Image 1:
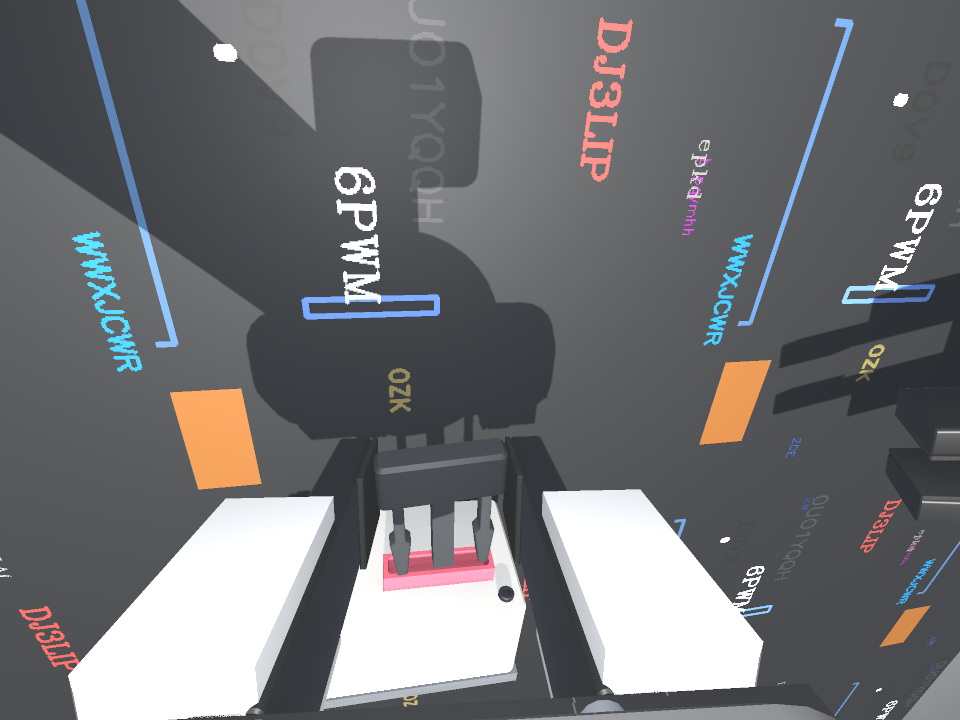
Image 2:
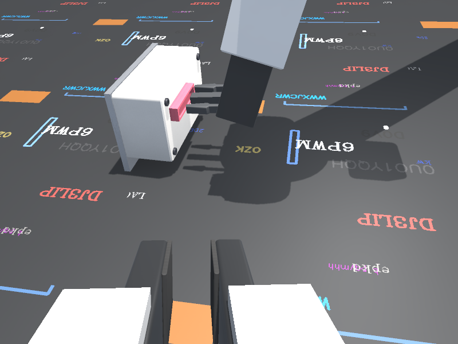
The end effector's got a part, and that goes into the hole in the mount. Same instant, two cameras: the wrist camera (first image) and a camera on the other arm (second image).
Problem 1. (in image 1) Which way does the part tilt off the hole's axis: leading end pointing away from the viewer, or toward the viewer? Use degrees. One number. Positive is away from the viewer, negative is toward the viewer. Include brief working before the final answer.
If it were straight, the part would be seen about 40° from end-on
It's seen about 36° from end-on
Its rear end leans 40 - 36 = 4° toward the viewer, so its leading end points away from the viewer
So: 4
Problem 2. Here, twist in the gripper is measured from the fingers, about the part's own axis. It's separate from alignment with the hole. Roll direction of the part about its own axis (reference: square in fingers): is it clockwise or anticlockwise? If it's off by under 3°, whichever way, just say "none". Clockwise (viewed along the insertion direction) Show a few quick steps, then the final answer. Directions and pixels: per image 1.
Across its leading end, its midline runs from [397, 568] to [486, 553]
Square in the fingers, that would run from [397, 562] to [487, 559]
So it's rolled about 9° anticlockwise
So: anticlockwise
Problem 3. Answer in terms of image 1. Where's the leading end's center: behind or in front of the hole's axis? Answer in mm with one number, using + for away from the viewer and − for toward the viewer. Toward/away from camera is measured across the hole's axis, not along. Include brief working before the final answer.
Image 1: leading end at [442, 560], hole at [439, 561]
Image 2: leading end at [191, 98], hole at [186, 101]
Let g be the gap along the axis, d the offset away from image 1's camera, and s the offset to the right in image 1
s ≈ 1.0 mm
In image 1 it looks 0.2 mm out along the axis: 0.64 g + 0.77 d = 0.2
In image 2 it looks 2.5 mm out along the axis: 0.95 g + 0.11 d - 0.3 s = 2.5
Solving: g = 3.2 mm, d = -2.4 mm
So: -2.4
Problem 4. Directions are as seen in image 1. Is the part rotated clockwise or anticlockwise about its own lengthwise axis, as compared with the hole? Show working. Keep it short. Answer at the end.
Across its leading end, its midline runs from [397, 568] to [486, 553]
Matched to the hole, that would run from [396, 566] to [486, 554]
So it's rolled about 2° anticlockwise
So: anticlockwise
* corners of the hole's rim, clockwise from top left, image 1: [387, 557], [486, 548], [489, 564], [388, 574]
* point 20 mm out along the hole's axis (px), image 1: [443, 512]
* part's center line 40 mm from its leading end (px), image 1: [441, 459]
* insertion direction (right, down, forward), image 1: [-0.10, 0.88, 0.46]
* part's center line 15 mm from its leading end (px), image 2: [215, 98]
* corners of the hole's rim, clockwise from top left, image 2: [193, 86], [194, 94], [179, 118], [178, 109]
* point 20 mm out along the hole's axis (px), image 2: [218, 103]
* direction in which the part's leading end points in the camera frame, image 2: [-0.98, -0.02, 0.18]
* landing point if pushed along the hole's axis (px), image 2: [186, 98]
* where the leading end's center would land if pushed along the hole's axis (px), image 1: [441, 568]
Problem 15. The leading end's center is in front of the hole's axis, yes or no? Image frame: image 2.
yes
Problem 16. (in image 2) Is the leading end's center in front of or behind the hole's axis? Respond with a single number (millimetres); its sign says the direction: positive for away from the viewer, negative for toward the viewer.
-1.7
